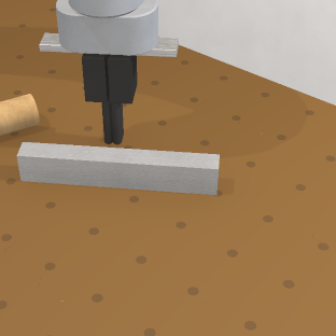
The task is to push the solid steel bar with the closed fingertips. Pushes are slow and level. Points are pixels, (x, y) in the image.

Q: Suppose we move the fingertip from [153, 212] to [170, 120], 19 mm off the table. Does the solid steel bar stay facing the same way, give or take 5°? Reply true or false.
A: false

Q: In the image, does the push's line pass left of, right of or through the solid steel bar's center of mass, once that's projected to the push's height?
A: Right of it

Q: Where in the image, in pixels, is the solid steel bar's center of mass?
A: [117, 168]

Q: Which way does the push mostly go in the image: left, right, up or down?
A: up
